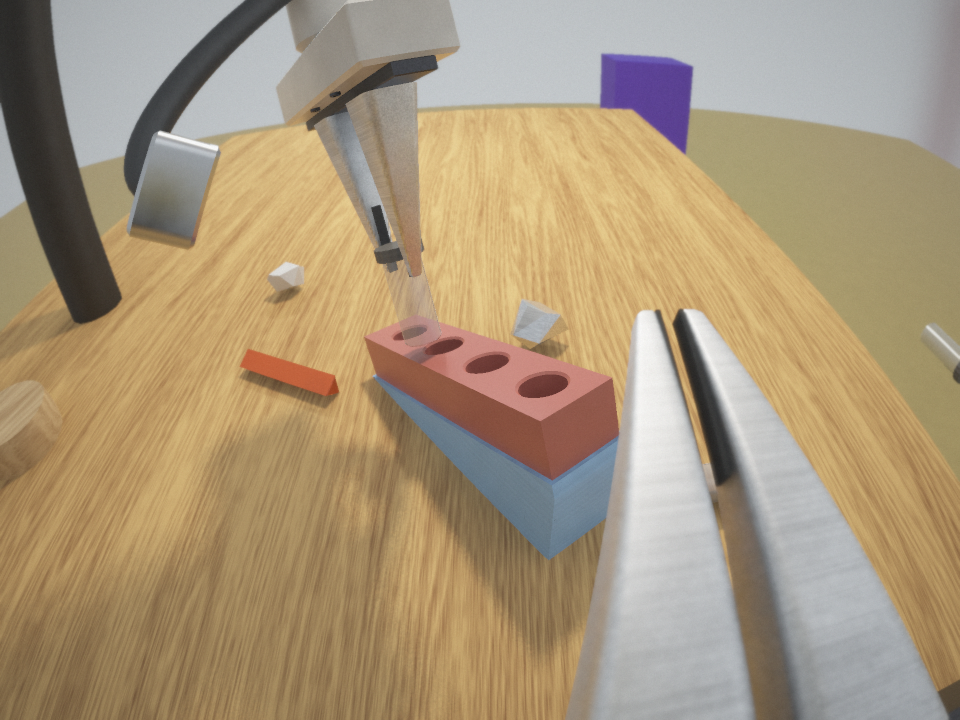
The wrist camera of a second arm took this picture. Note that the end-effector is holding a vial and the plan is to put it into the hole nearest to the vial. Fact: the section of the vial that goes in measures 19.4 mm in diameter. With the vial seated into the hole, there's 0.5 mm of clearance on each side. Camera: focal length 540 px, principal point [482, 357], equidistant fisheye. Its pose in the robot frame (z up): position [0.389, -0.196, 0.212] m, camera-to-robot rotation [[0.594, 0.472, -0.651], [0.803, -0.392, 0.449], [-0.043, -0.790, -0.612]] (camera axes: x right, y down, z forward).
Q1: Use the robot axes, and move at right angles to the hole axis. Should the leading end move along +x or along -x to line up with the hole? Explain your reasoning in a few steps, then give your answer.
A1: Move right ≈ 8.9 mm, along [0.39, 0.91, 0.12]
Move to the far side ≈ 1.5 mm, along [-0.87, 0.41, -0.28]
x: 8.9 × 0.39 + 1.5 × -0.87 = 2.2 mm
Final answer: +x

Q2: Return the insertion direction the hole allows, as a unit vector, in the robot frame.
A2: [0.30, 0.00, -0.95]

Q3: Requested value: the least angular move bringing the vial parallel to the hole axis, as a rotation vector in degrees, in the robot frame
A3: [0, 0, 0]

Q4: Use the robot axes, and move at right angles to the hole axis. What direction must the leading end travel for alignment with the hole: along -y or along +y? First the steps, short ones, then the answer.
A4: Move right ≈ 8.9 mm, along [0.39, 0.91, 0.12]
Move to the far side ≈ 1.5 mm, along [-0.87, 0.41, -0.28]
y: 8.9 × 0.91 + 1.5 × 0.41 = 8.7 mm
Final answer: +y

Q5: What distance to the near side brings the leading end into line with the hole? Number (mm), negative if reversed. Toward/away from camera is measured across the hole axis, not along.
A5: -1.5

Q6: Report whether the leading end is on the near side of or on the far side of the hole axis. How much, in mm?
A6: near side, 1.5 mm

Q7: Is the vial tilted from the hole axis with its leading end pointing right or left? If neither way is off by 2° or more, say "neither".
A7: neither
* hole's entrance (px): [443, 345]
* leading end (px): [423, 339]
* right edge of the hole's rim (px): [462, 340]
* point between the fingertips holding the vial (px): [403, 273]
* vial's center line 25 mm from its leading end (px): [410, 293]
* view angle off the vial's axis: 71°
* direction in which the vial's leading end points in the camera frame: [0.22, 0.90, 0.38]
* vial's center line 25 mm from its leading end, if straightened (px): [410, 293]
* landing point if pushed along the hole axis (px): [427, 351]
